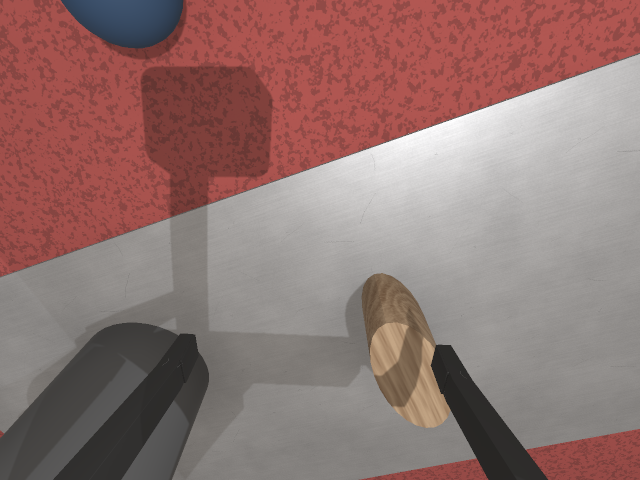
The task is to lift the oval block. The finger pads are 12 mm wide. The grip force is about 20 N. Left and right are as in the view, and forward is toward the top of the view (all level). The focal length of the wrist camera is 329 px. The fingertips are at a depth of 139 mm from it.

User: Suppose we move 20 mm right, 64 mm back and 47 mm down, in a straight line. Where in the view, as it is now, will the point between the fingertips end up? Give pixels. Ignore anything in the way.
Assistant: (349, 372)

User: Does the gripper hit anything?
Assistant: Yes.

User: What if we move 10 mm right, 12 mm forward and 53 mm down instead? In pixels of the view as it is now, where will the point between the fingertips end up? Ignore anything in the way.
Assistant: (336, 262)

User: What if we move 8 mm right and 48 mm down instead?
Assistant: (332, 285)

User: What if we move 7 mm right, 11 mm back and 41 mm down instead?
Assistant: (330, 309)

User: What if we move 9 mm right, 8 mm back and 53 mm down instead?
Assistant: (333, 292)

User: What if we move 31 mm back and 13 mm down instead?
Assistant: (316, 377)

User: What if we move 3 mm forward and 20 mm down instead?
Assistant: (316, 313)

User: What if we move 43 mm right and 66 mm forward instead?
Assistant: (442, 203)

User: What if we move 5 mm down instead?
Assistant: (316, 342)
